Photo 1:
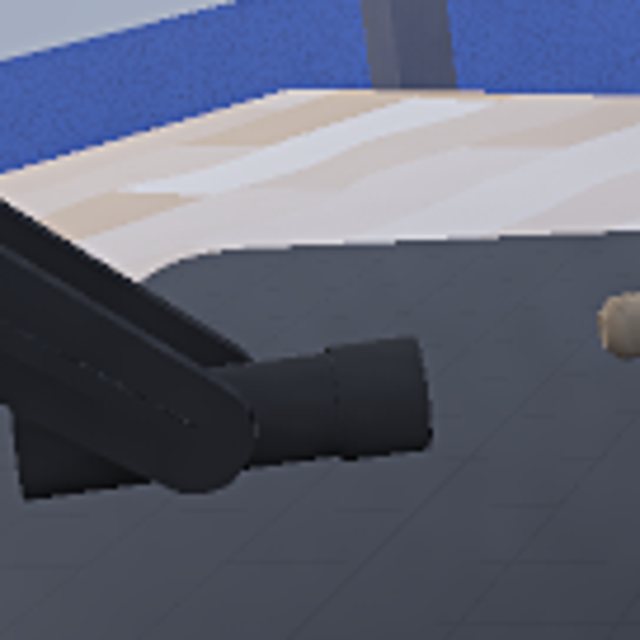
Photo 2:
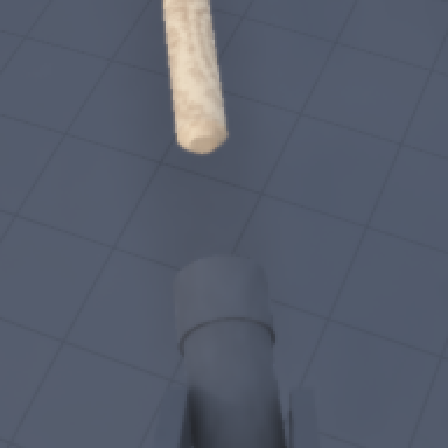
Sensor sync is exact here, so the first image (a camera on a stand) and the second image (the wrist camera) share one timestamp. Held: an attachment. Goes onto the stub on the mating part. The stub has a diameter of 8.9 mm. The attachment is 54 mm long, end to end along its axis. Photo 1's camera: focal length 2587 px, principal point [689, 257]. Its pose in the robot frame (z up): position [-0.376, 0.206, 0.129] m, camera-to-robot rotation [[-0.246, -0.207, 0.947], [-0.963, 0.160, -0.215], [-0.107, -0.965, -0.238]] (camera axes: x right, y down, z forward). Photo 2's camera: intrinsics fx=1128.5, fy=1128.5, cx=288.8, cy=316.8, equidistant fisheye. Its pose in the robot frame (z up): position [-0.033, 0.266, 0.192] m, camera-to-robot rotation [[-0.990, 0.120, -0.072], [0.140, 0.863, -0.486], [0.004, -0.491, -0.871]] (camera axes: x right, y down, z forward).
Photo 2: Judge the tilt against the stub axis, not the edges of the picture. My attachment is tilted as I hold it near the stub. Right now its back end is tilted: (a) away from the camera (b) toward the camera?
b
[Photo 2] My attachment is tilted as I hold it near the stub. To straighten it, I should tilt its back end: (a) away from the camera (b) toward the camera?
a
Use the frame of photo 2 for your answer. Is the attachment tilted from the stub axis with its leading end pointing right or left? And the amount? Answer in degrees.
1 degree right
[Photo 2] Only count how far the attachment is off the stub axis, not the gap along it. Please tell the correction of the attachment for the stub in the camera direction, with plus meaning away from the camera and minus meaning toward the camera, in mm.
-4.2 mm
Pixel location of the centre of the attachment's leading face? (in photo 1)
[422, 392]
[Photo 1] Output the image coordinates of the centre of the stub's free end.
[602, 331]
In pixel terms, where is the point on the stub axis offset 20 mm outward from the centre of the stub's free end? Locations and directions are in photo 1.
[460, 355]
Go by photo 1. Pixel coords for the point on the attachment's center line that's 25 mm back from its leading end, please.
[238, 417]
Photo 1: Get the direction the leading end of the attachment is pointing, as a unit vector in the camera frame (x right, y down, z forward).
[0.97, -0.13, 0.21]
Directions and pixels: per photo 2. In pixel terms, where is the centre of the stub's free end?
[203, 144]
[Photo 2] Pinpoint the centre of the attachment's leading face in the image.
[219, 281]
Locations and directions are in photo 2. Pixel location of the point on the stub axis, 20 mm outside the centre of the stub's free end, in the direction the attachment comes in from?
[215, 238]
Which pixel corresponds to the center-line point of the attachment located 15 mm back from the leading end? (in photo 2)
[229, 358]
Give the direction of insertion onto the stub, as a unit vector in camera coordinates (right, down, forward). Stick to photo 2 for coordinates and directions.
[-0.14, -0.86, 0.49]
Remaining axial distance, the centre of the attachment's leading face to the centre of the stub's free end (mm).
25.9 mm
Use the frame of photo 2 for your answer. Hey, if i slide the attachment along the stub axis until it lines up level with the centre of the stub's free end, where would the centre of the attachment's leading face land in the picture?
[204, 159]
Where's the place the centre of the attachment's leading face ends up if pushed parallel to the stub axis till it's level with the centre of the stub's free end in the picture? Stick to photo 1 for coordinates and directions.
[606, 360]
